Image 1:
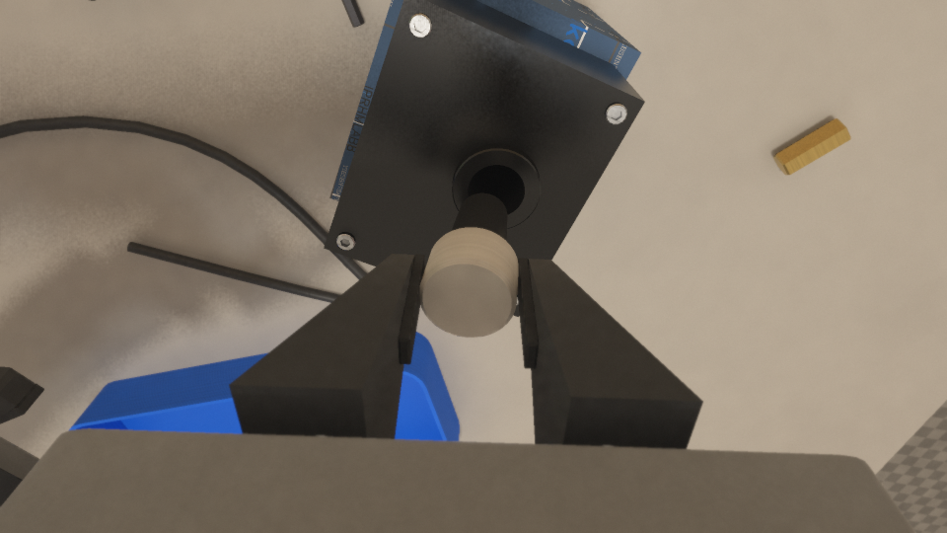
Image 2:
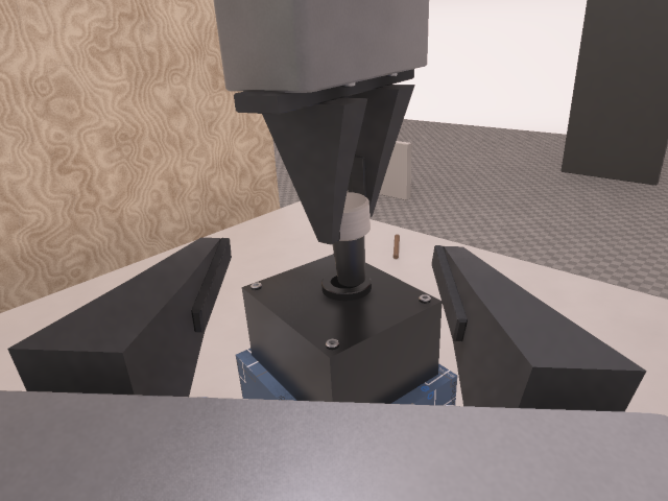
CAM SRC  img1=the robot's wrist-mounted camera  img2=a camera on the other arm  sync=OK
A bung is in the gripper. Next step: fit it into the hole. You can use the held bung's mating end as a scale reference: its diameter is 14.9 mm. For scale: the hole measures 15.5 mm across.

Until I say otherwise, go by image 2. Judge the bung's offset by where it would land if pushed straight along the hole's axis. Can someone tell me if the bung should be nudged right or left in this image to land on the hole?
It should be nudged left.
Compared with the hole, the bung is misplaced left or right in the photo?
Right
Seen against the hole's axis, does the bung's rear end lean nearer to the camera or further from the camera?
Nearer
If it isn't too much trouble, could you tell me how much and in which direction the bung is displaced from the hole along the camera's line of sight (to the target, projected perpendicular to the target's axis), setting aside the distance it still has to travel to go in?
5.6 mm toward the camera
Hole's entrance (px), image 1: [496, 191]
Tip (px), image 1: [483, 215]
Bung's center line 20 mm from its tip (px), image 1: [476, 253]
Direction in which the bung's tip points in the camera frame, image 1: [0.10, -0.53, 0.84]
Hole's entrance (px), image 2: [346, 281]
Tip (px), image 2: [351, 278]
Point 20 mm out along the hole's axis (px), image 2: [344, 243]
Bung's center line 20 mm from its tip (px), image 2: [348, 241]
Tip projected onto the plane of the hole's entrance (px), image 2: [352, 286]
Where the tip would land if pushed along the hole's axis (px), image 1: [483, 208]
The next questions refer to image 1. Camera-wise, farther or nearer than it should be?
Farther
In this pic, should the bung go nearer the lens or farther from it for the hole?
Nearer
